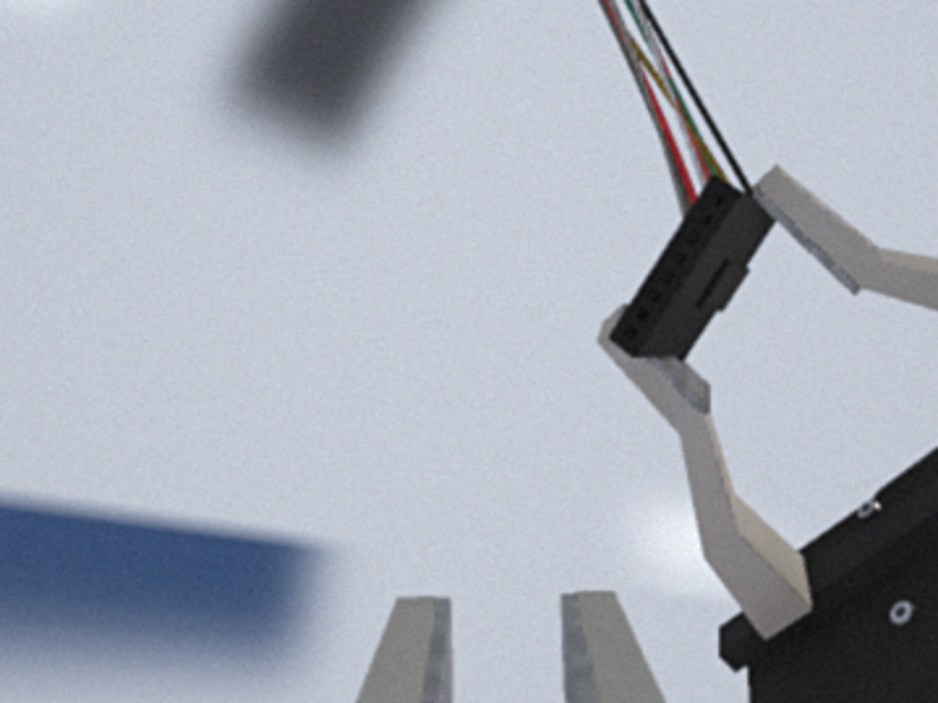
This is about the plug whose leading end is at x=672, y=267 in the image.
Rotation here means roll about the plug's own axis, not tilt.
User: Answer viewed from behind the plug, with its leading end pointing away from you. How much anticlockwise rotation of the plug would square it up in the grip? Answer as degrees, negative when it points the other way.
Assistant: 16
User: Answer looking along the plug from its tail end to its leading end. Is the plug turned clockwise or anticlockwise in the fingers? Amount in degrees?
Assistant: 16° clockwise
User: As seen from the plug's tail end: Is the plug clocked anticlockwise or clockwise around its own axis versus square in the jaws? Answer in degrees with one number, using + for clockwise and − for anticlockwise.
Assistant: 16
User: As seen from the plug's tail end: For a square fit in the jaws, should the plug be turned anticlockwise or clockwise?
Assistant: anticlockwise
